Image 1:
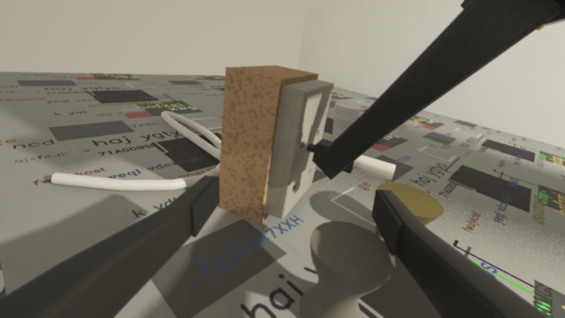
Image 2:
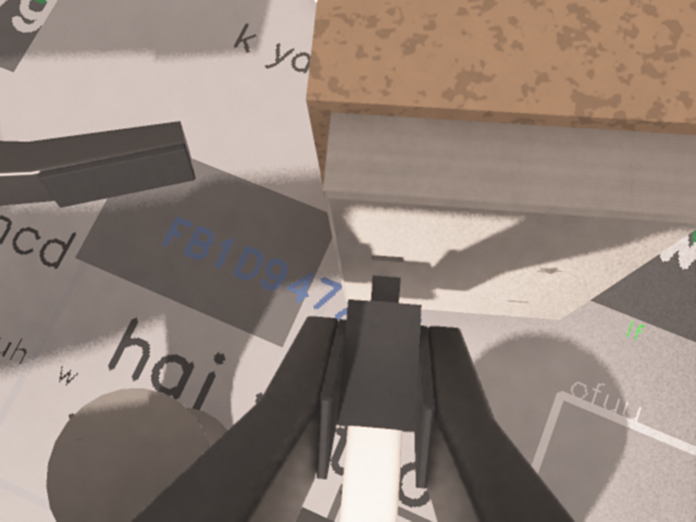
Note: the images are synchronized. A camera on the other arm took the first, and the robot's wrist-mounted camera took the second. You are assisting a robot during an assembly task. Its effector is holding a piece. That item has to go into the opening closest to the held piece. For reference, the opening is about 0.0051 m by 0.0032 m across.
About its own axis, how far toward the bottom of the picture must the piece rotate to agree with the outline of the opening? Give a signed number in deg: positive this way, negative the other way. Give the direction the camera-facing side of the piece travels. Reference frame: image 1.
0
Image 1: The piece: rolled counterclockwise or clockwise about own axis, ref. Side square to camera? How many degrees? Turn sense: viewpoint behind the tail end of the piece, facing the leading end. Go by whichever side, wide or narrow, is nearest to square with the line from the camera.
Hard to tell from this view: somewhere between 11° clockwise and 40° counterclockwise. A closer look or another angle would help.
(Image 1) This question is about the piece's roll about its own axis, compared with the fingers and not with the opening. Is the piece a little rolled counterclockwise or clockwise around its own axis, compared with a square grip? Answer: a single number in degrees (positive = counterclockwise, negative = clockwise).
0
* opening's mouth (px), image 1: [302, 145]
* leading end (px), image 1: [308, 146]
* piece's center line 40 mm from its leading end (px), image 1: [393, 172]
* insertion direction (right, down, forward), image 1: [-0.90, -0.30, 0.33]
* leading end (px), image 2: [386, 278]
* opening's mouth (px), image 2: [388, 258]
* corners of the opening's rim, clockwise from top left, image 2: [372, 254], [404, 257], [403, 262], [372, 260]
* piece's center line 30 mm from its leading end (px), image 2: [371, 476]
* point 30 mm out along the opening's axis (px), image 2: [373, 453]
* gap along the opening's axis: 3 mm
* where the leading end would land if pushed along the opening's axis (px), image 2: [388, 258]
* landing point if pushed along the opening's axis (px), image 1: [302, 145]
